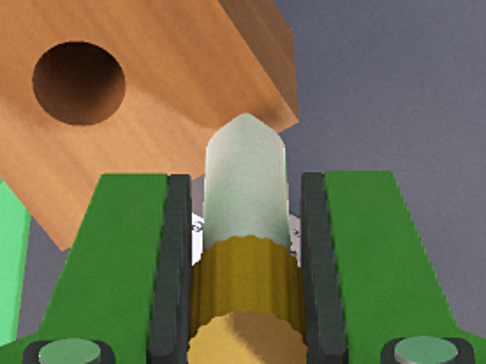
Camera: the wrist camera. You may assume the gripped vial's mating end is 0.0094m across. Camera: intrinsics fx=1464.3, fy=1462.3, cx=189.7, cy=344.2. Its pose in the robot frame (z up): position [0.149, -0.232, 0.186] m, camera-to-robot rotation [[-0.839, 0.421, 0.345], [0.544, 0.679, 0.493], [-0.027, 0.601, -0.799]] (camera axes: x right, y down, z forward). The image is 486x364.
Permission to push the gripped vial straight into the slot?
Not yet. Move the gripped vial 20.5 mm left and 1.9 mm closer to the camera. Then slide it straight in.
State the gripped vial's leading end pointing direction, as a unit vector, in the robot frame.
[0.00, 0.00, -1.00]
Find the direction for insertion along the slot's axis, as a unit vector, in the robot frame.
[0.00, 0.00, -1.00]
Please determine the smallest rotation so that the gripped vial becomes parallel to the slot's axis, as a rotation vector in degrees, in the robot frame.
[0, 0, 0]
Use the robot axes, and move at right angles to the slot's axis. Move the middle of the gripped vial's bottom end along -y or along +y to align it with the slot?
-y
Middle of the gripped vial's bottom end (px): (245, 121)
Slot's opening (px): (78, 84)
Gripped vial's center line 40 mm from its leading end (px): (246, 314)
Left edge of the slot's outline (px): (32, 79)
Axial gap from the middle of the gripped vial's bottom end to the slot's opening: 2.0 mm
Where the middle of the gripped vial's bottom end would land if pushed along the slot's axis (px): (245, 114)
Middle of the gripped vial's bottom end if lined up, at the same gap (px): (77, 92)
